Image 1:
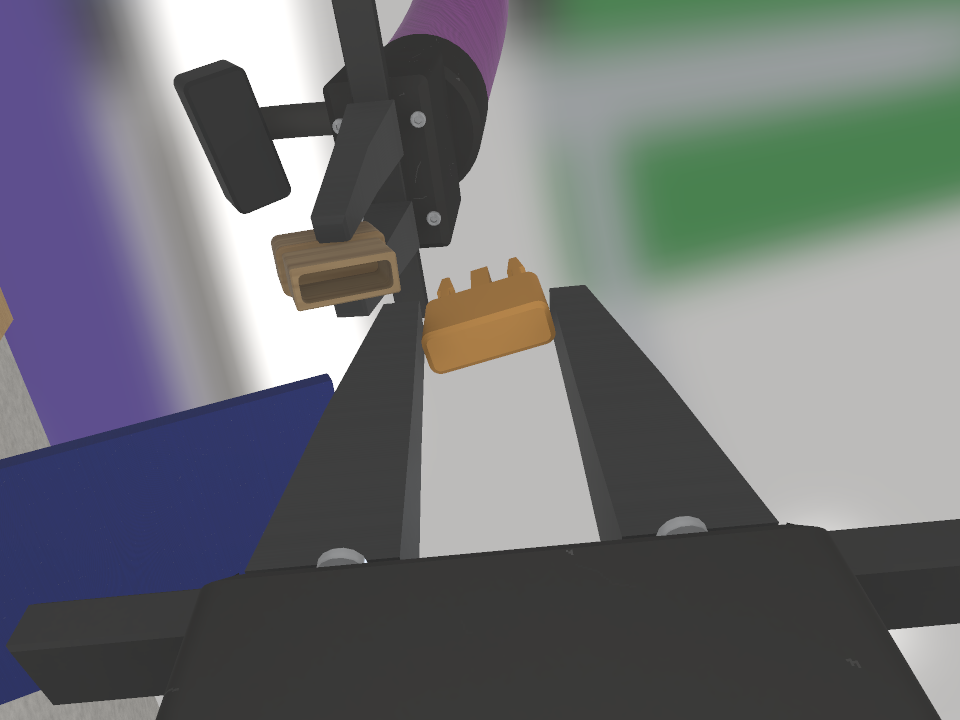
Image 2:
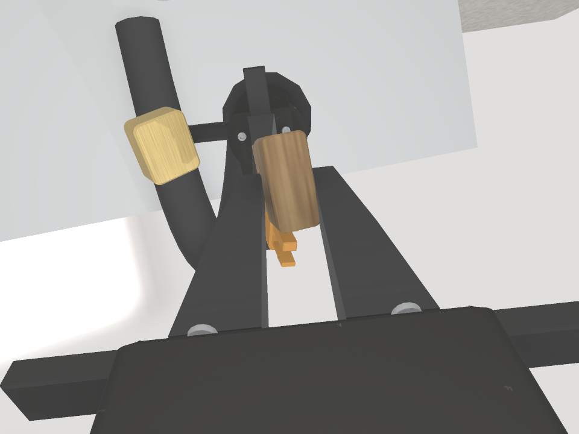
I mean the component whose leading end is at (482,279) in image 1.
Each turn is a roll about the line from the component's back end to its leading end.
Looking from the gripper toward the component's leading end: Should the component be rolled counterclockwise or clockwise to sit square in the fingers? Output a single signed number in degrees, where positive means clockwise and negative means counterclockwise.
12

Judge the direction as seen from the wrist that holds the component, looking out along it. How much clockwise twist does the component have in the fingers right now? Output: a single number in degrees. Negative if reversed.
-12

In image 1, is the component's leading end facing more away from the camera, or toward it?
Away

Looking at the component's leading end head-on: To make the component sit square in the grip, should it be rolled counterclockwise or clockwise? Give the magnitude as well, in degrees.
Counterclockwise, 12°
